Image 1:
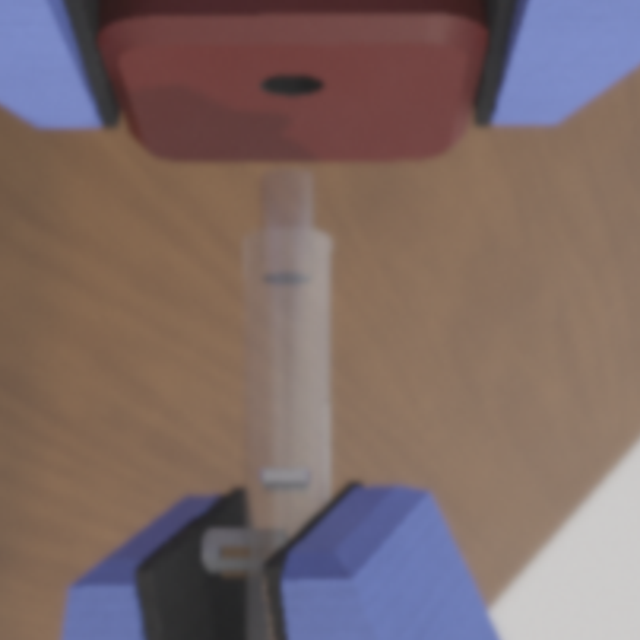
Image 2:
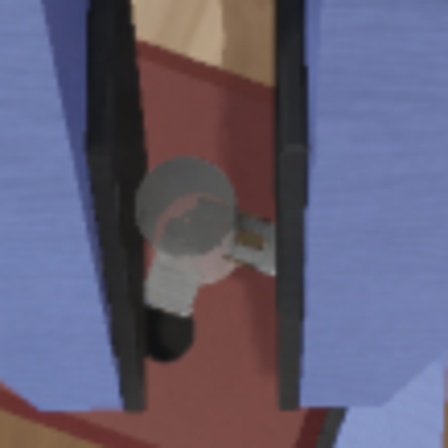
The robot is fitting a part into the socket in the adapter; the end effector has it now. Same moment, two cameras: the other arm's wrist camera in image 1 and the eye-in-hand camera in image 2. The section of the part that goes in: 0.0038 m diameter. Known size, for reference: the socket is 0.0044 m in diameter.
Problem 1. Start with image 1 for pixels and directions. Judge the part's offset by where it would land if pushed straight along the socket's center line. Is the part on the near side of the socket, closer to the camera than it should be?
No
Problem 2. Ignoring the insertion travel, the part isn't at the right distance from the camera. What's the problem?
It's too far from the camera.
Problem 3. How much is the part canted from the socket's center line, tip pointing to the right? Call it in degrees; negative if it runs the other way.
0
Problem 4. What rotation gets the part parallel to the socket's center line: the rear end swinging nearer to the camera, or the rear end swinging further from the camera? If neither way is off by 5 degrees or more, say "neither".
neither
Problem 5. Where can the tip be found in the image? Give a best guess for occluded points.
(287, 175)
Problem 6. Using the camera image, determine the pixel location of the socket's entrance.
(291, 85)
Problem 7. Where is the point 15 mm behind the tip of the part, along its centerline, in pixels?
(287, 378)
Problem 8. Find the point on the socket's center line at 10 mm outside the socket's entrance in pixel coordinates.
(291, 222)
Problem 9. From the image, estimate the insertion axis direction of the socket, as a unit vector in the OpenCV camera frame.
[0.00, -0.96, 0.29]
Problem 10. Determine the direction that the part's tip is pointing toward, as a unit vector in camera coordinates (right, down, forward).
[0.00, -0.96, 0.29]
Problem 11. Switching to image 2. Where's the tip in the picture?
(200, 242)
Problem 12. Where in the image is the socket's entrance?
(163, 331)
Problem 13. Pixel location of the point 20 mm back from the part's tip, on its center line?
(193, 227)
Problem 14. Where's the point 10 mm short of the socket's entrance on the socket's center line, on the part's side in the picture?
(158, 329)
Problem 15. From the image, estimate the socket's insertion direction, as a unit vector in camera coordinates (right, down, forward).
[0.01, -0.02, 1.00]
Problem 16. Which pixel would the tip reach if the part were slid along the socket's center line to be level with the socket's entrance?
(201, 245)
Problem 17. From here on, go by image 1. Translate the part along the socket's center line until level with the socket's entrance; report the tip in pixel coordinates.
(287, 116)
